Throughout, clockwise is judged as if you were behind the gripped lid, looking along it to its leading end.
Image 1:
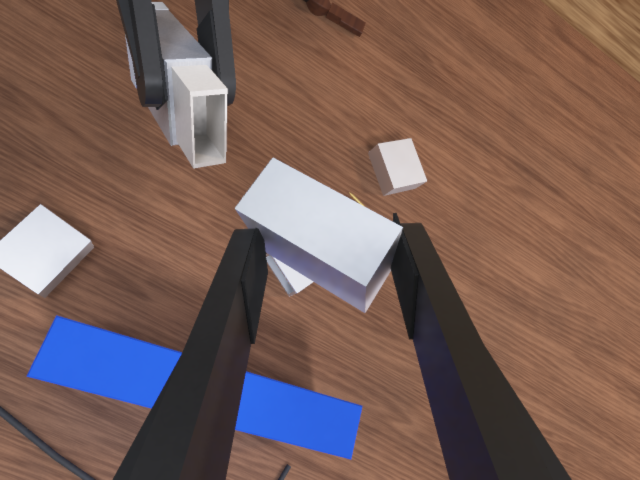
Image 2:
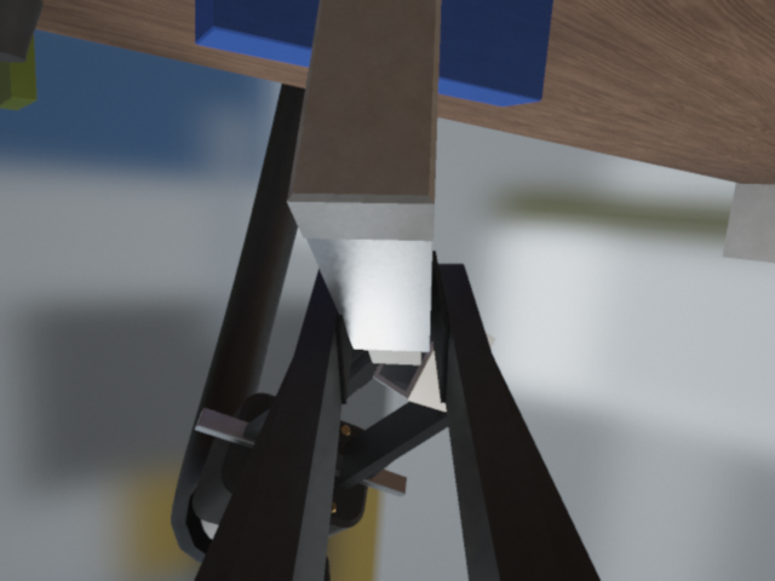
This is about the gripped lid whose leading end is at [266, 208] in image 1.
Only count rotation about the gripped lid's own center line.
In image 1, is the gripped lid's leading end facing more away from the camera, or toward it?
away

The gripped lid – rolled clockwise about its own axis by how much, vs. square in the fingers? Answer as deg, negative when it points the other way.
-6

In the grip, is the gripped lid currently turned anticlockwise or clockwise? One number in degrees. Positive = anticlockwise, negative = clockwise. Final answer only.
6
